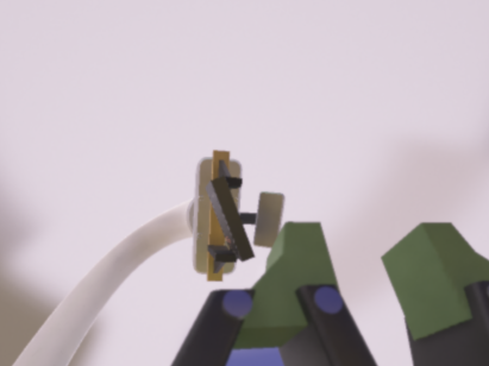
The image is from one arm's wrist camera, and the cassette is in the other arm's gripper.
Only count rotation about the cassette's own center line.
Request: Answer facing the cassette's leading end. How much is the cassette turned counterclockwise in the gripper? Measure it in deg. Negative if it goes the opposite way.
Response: 25
